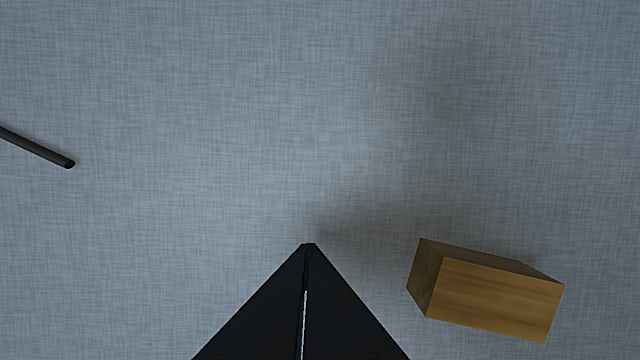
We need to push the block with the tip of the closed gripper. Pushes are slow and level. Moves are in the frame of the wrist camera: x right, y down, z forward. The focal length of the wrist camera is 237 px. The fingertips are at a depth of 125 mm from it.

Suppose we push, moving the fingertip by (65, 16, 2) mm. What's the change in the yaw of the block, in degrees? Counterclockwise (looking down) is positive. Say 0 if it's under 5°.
0

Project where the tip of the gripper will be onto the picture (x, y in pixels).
(431, 276)

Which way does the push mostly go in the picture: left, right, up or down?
right
